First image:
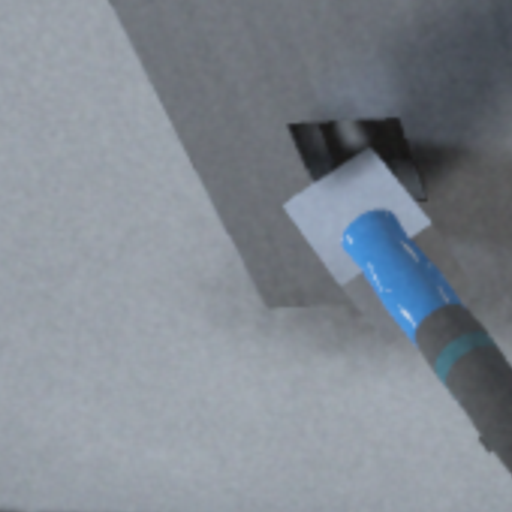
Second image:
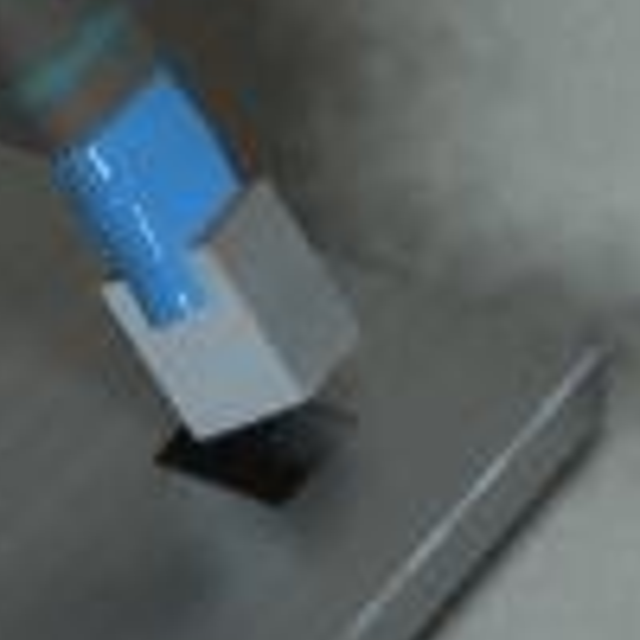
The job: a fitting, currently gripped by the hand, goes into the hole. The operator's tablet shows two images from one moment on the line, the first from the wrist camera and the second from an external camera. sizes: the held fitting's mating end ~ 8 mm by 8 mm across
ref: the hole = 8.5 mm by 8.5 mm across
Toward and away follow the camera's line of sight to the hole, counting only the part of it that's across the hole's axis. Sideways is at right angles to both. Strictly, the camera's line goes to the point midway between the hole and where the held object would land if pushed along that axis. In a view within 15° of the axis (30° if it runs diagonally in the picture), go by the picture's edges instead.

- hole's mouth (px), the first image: (359, 163)
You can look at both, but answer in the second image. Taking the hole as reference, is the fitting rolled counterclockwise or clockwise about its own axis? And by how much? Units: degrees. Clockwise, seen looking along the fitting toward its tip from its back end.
11° counterclockwise
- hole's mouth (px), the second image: (256, 439)
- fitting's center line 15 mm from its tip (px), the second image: (142, 169)
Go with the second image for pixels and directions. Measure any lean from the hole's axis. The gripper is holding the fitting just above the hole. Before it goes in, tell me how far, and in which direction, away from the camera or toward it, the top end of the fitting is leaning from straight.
22 degrees, away from the camera
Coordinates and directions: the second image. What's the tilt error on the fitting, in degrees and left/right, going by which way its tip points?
27° right
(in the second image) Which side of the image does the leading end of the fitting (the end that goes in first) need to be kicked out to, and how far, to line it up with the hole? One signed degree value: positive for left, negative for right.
27°
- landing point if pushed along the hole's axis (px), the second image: (283, 427)
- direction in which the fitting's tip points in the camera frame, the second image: [0.50, 0.84, 0.23]
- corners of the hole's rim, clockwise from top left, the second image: (233, 374), (359, 419), (279, 506), (151, 459)
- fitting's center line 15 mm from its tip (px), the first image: (435, 320)
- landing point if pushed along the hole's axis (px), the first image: (354, 179)
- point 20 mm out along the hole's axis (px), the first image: (313, 358)
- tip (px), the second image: (281, 386)
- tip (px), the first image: (348, 206)
